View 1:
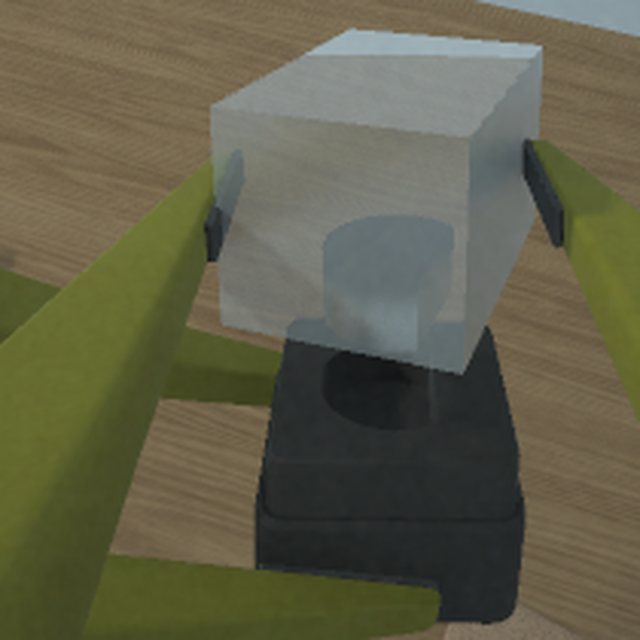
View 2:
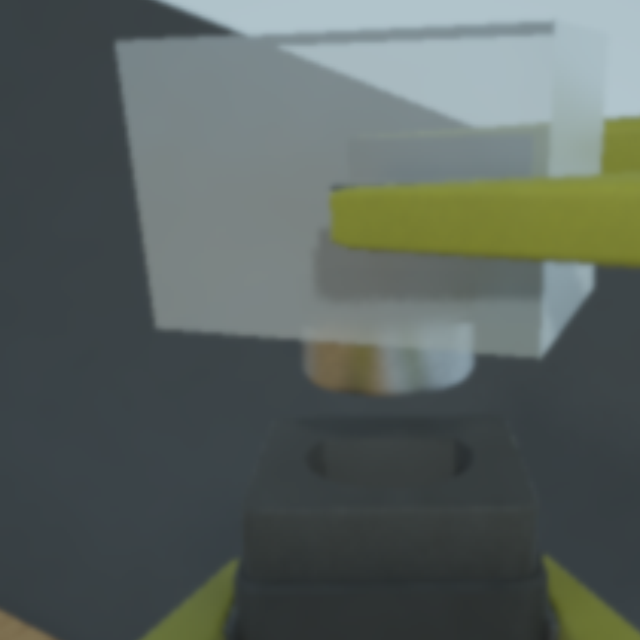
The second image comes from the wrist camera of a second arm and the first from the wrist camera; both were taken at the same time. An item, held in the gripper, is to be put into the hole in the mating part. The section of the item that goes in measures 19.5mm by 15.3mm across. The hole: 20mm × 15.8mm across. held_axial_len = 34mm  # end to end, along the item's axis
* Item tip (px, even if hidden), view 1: x=396, y=314
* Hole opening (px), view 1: x=392, y=381
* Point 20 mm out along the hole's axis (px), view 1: x=399, y=250
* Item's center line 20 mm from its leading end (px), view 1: x=397, y=175
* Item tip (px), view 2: x=388, y=369
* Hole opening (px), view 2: x=389, y=455
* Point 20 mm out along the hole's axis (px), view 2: x=387, y=284
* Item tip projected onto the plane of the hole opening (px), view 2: x=389, y=455
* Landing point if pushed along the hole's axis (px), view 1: x=392, y=381

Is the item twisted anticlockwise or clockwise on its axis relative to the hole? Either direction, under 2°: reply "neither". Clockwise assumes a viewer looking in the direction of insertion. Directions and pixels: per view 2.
Clockwise

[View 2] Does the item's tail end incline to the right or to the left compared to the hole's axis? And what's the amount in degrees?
1.1° left

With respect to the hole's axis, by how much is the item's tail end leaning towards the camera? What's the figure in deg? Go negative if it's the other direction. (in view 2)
2.4

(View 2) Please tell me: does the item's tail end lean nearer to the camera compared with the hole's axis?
Yes
